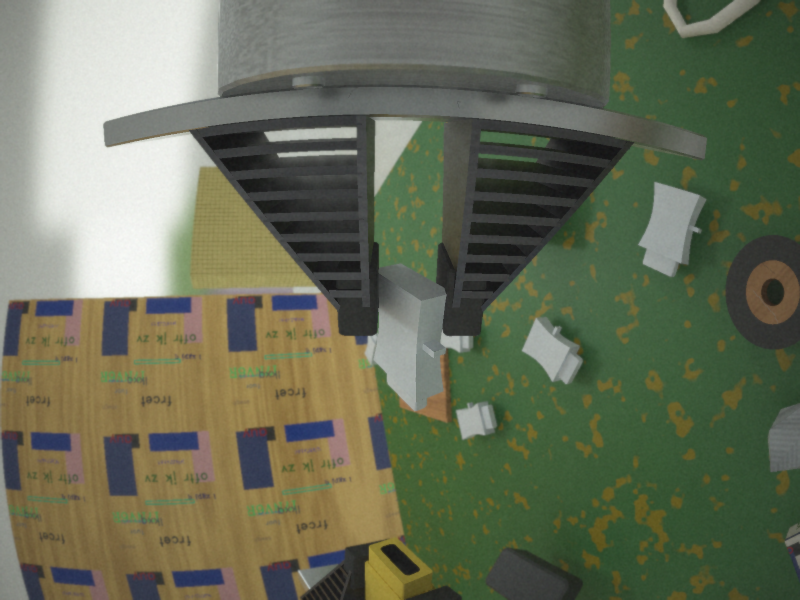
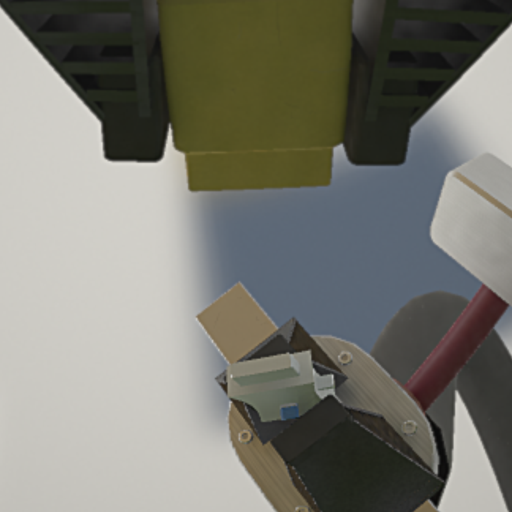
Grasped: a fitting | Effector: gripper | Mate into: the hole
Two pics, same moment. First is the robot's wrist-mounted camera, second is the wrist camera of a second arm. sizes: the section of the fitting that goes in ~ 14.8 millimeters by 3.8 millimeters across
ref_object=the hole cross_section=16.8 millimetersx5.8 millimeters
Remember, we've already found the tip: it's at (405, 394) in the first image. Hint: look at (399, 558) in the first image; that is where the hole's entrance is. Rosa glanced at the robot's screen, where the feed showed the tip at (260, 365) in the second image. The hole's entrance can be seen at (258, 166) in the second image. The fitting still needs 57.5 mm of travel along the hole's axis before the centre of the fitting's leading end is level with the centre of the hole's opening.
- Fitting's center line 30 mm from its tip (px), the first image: (409, 290)
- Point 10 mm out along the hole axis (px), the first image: (400, 536)
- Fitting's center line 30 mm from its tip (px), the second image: (294, 399)
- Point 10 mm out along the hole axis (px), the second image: (259, 212)
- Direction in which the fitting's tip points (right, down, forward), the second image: [-0.36, -0.65, -0.67]
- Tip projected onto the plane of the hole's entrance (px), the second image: (257, 167)
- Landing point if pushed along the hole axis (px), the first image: (399, 558)

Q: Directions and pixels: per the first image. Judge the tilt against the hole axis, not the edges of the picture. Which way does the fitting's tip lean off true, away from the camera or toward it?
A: Away

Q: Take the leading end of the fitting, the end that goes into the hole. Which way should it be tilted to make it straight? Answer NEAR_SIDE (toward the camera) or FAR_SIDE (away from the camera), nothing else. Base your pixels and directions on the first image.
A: NEAR_SIDE

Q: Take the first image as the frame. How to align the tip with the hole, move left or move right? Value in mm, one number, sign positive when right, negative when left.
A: 0

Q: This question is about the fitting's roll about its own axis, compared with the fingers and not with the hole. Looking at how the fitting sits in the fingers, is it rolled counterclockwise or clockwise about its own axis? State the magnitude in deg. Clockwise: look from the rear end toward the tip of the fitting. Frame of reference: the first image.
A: Counterclockwise, 31°

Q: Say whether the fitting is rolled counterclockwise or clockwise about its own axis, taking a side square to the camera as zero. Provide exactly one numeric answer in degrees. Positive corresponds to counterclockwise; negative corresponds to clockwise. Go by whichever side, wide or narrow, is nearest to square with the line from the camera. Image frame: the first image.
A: 34
